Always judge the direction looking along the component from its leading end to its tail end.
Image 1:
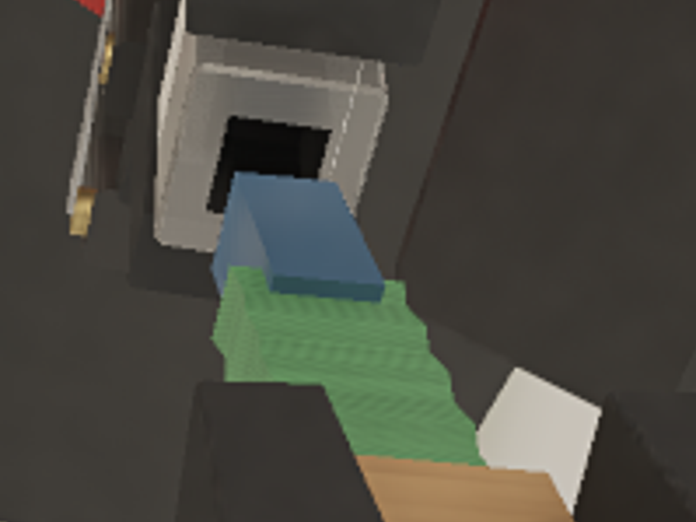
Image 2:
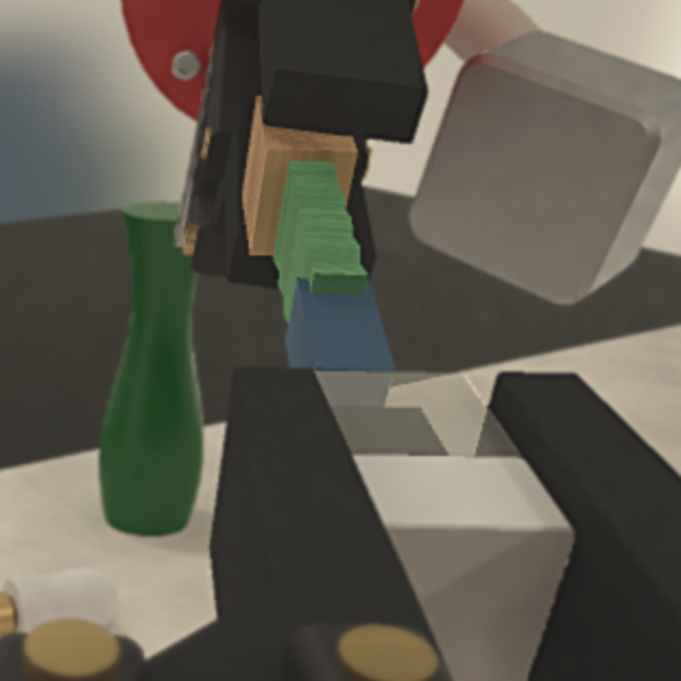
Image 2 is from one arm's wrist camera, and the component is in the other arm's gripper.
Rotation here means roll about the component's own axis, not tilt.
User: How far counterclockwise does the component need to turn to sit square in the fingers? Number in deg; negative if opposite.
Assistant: -4
